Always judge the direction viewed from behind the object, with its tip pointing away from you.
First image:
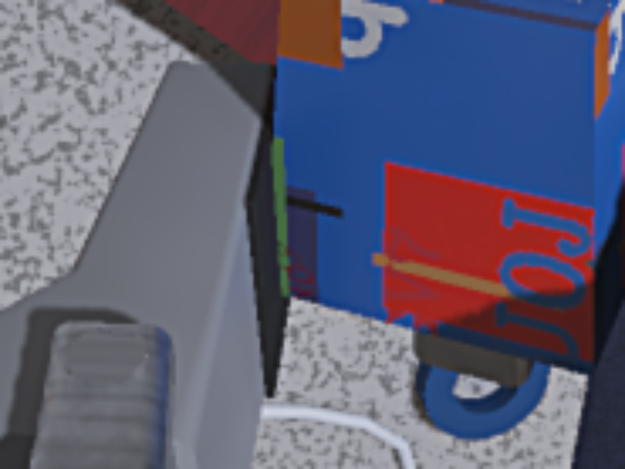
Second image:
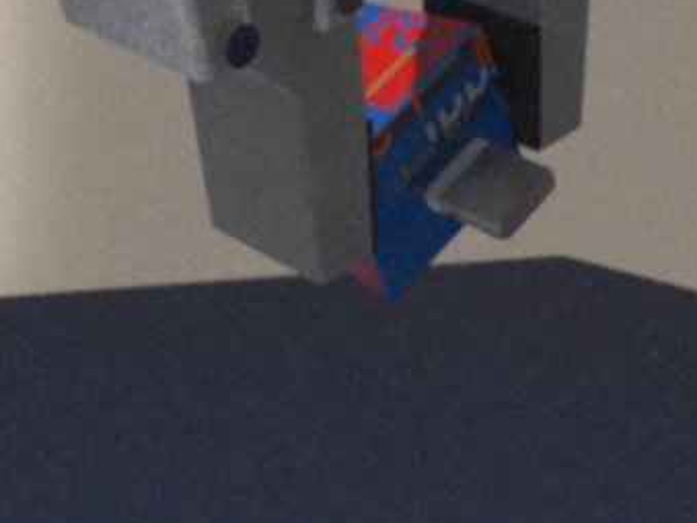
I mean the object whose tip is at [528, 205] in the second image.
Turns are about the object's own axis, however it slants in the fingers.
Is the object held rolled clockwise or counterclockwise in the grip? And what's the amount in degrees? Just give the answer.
18.9° clockwise
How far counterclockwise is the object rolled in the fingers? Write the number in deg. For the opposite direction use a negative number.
-18.9
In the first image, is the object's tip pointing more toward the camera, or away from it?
Away
